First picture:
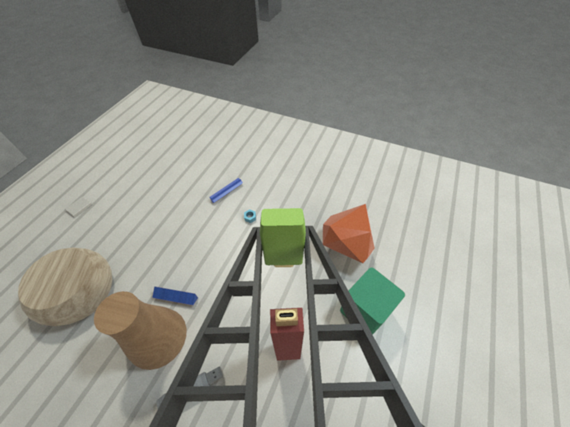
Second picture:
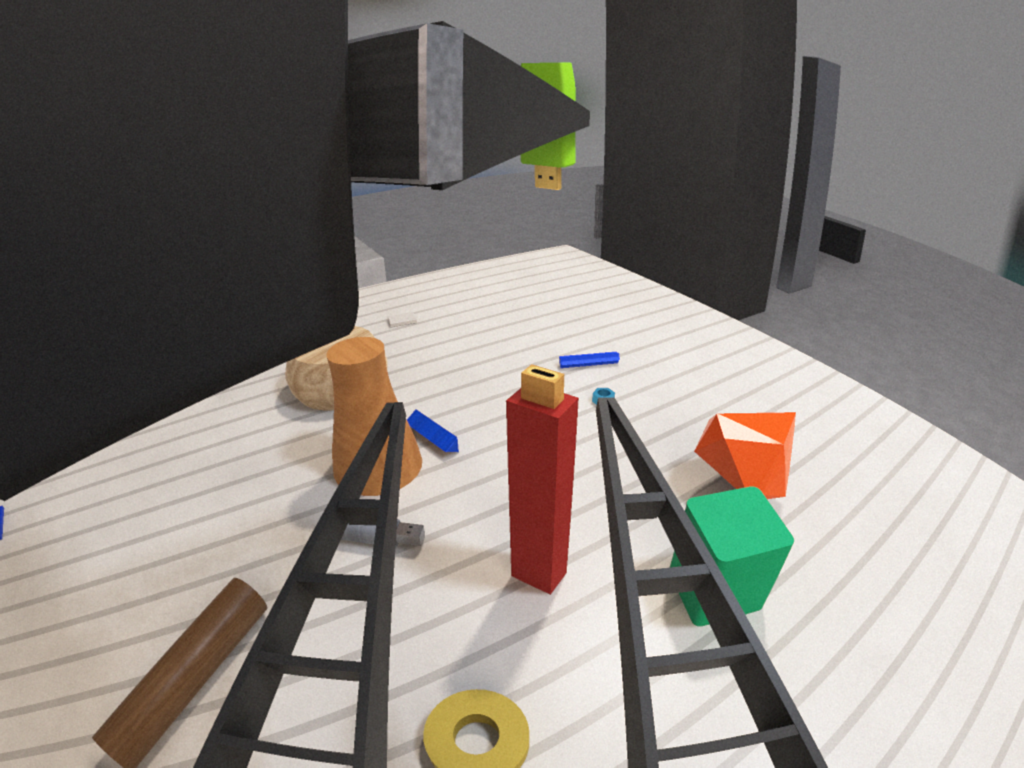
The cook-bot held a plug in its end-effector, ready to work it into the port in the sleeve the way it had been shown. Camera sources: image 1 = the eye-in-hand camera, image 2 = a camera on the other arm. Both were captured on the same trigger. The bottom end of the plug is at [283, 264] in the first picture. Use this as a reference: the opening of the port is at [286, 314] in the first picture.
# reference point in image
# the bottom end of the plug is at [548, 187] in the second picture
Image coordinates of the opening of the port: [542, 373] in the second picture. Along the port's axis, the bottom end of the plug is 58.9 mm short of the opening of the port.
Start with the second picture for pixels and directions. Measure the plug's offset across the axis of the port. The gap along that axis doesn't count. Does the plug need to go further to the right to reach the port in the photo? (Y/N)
N
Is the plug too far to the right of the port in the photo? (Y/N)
Y
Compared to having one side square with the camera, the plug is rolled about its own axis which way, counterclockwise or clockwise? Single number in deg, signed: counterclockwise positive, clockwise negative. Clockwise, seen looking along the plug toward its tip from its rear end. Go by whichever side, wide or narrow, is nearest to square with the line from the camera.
-31
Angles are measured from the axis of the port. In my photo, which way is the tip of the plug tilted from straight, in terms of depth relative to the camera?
Away from the camera
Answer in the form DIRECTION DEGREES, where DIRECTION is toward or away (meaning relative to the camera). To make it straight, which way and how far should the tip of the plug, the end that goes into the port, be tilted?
toward 2
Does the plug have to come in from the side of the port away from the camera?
Yes
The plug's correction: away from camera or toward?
Toward the camera.
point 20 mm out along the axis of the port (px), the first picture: [285, 303]
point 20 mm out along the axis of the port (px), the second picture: [543, 316]
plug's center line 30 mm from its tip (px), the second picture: [546, 82]
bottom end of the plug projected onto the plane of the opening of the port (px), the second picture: [546, 369]
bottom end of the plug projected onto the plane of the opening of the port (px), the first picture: [286, 310]
